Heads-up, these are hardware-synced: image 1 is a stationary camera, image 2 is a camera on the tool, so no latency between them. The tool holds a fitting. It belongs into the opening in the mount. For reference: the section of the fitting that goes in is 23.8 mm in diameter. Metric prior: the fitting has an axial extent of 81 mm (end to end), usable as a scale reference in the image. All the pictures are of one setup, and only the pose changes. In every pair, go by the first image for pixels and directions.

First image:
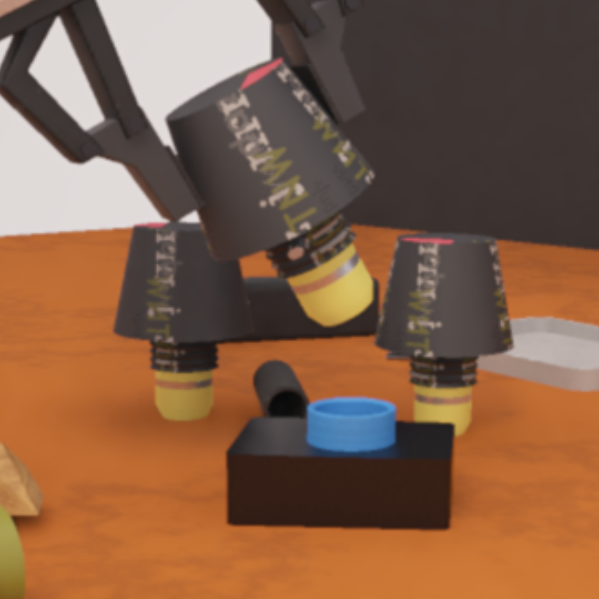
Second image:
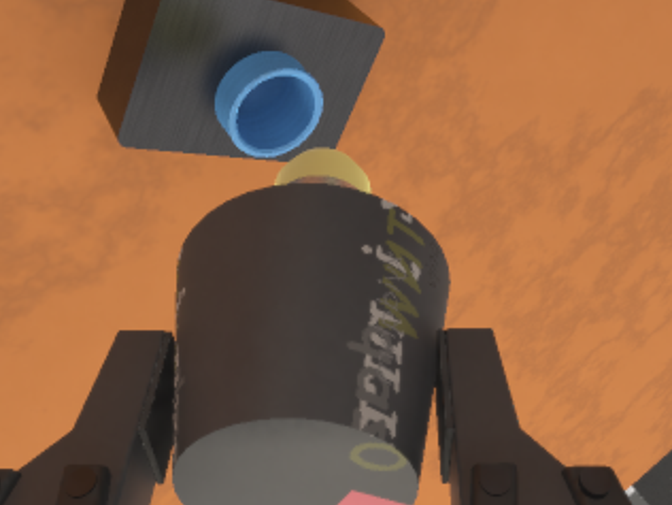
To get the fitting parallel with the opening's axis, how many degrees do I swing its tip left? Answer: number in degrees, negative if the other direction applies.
28
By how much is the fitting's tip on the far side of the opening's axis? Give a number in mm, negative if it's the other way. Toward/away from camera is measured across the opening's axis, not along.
0.4
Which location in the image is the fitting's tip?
(346,310)
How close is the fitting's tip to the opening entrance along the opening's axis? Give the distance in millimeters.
32.4 mm

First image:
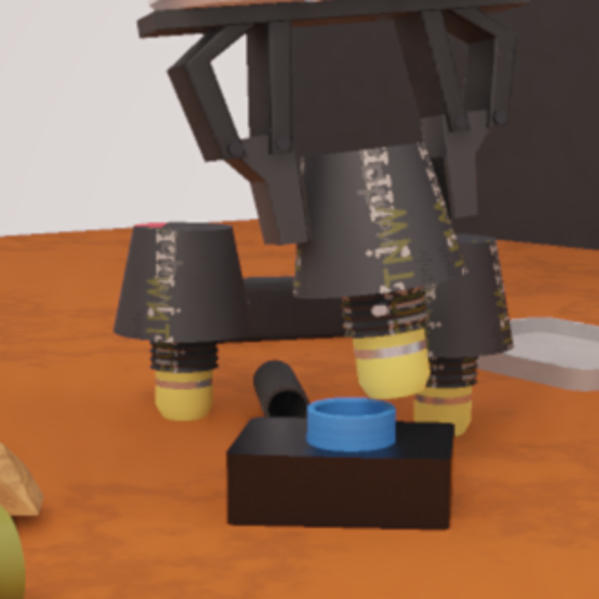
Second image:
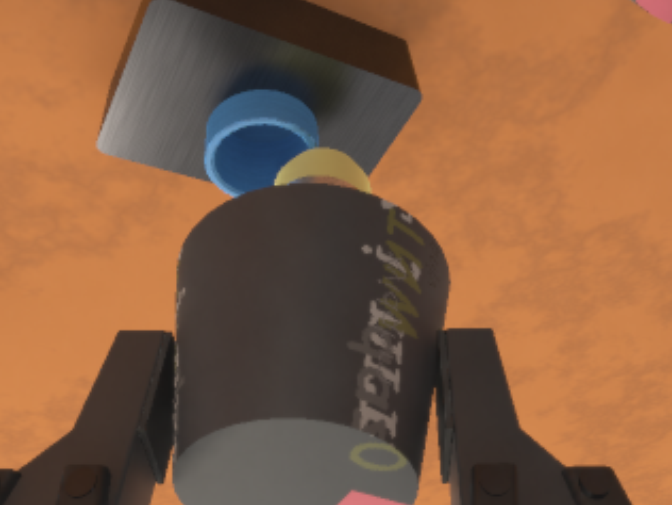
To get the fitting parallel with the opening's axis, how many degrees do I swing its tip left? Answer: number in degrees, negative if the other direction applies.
9
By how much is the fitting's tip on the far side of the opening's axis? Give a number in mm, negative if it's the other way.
3.6
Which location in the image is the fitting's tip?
(396,392)
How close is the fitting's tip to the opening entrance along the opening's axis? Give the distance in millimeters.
4.3 mm

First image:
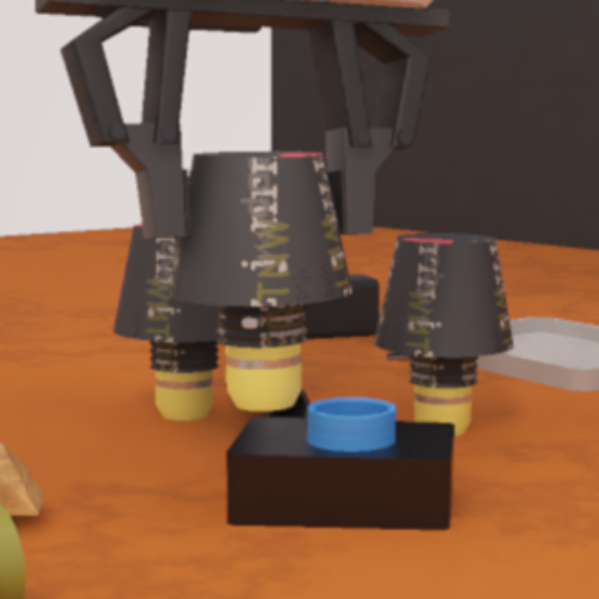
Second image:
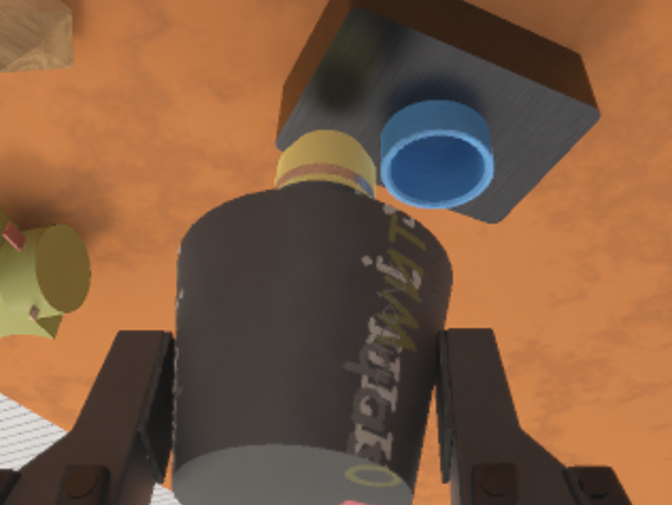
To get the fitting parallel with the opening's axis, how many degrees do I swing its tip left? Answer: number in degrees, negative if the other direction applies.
2
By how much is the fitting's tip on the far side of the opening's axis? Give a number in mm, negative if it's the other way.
-2.7
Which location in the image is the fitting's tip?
(265,404)
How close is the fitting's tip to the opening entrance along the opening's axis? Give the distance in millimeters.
1.6 mm
